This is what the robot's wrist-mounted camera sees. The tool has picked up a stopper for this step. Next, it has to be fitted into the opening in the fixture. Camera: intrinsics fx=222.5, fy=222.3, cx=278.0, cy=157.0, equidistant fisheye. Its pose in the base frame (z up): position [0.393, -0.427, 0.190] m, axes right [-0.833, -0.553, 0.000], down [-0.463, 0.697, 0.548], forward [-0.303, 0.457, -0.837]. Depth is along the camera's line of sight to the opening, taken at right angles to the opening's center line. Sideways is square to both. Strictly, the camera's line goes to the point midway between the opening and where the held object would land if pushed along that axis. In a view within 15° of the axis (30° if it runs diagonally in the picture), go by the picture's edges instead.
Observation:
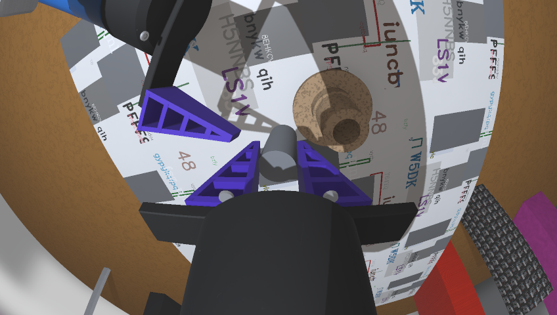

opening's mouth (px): [346, 132]
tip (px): [283, 136]
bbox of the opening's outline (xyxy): [332, 118, 360, 144]
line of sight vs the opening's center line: 31°
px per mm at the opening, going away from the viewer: 1.2
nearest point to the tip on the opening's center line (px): [348, 134]
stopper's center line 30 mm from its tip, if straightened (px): [284, 162]
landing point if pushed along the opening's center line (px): [283, 133]

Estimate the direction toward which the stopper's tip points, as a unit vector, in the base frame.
[-0.09, -0.09, -0.99]

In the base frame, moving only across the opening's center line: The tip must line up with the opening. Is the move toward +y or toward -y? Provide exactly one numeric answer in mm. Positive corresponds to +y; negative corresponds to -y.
-26.2

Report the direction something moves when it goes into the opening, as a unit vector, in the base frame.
[0.00, 0.00, -1.00]

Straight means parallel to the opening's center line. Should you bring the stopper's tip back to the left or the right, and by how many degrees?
The left, 7°

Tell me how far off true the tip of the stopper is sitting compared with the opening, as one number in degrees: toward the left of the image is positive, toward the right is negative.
-7°

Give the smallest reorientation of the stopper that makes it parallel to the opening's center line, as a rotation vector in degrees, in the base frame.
[5, -5, 0]
